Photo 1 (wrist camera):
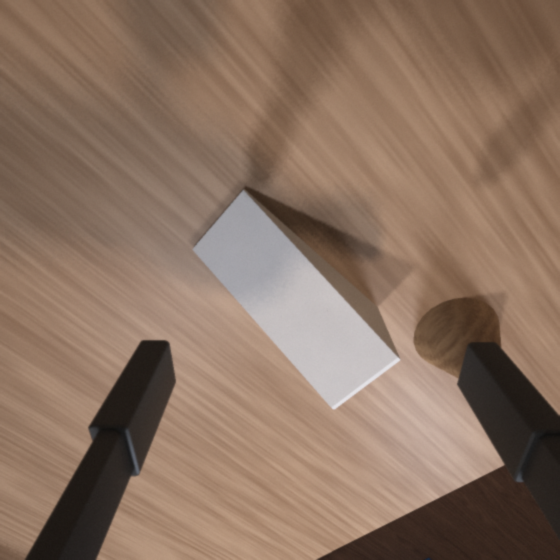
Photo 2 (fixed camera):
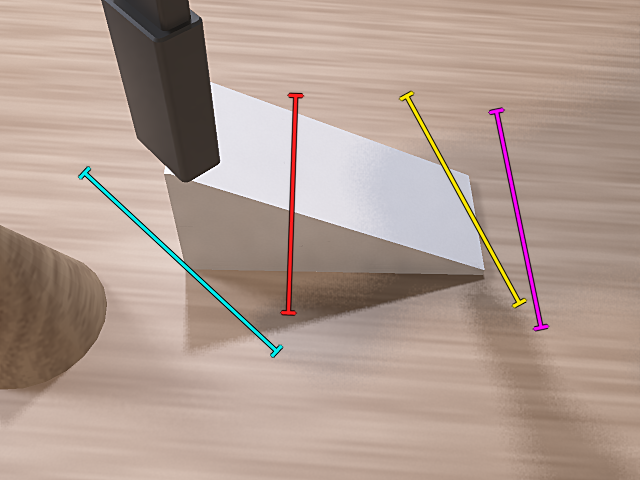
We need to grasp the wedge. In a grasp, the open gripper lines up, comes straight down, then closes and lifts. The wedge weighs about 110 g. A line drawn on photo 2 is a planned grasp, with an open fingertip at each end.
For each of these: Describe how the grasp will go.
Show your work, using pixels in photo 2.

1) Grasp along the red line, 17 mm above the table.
Open fingertips: (288, 312) and (295, 95)
Way in: clear.
The fingers overlap it by 21 mm from their tips.
Width at the pads: 43 mm
Once gripped, the pads press on it head-on.
Weight: about 110 g
Center of mass: (292, 191), 0 mm horizontally from the middle of where it's gripped
The pads can hold that.
Answer: It's held firmly, and lifts cleanly.
